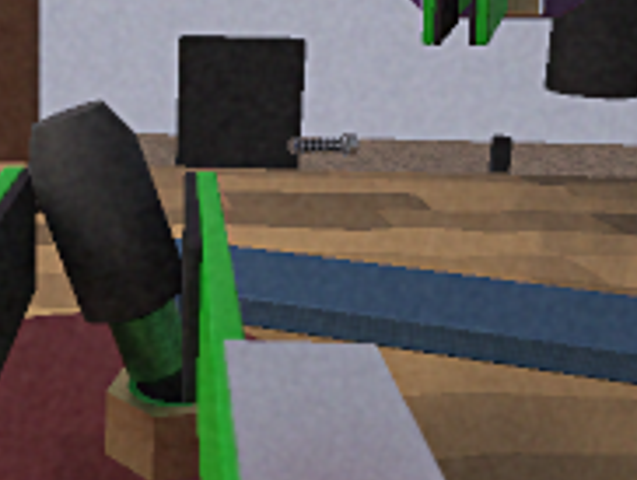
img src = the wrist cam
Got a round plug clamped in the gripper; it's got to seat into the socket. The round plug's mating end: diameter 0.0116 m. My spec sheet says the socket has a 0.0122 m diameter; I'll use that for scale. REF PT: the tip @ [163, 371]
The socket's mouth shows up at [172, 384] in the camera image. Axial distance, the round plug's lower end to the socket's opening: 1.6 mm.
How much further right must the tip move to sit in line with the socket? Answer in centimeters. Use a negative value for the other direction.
+0.15
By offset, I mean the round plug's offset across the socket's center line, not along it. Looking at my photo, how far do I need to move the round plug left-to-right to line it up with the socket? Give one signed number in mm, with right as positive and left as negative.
+1.5 mm
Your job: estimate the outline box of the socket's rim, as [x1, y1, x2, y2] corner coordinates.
[136, 367, 209, 402]
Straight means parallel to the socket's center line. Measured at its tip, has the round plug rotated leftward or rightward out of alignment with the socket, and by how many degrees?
Rightward, 21°
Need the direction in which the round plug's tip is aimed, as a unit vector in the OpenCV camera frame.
[0.33, 0.93, 0.18]
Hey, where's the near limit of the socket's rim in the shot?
[172, 402]
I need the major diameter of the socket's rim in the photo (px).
73
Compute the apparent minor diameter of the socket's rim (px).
35
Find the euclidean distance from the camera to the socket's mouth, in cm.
15.3 cm
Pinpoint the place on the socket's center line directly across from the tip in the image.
[173, 375]
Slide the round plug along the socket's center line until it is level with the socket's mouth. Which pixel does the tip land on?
[163, 380]
